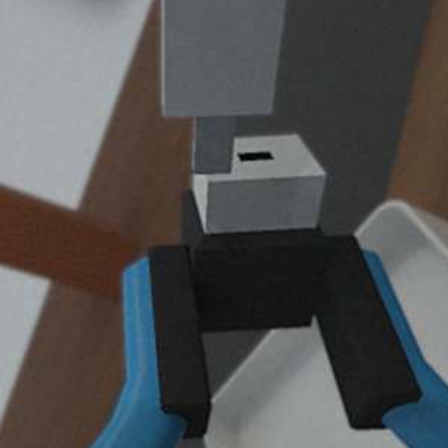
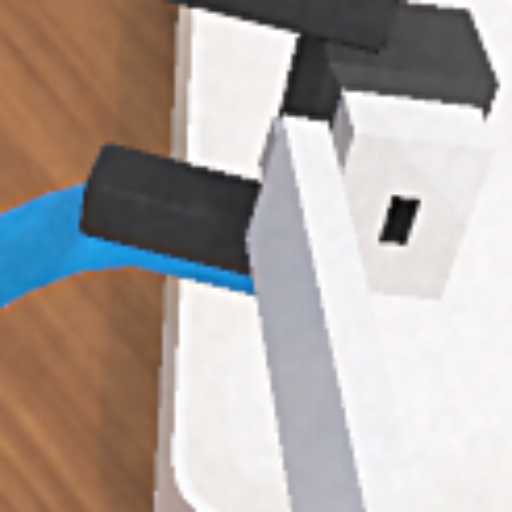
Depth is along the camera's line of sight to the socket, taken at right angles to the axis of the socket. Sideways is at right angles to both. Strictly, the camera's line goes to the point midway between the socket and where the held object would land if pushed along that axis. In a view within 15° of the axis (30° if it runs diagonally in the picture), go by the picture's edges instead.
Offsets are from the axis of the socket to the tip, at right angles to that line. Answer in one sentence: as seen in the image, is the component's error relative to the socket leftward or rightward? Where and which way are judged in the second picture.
Its error is leftward.

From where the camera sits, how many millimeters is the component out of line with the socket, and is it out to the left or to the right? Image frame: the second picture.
7.7 mm, to the left

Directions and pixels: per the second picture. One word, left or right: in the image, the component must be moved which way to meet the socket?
right

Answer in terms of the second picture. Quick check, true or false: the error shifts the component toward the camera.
True

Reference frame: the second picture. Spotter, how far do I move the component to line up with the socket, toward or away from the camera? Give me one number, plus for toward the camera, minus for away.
-13.2 mm
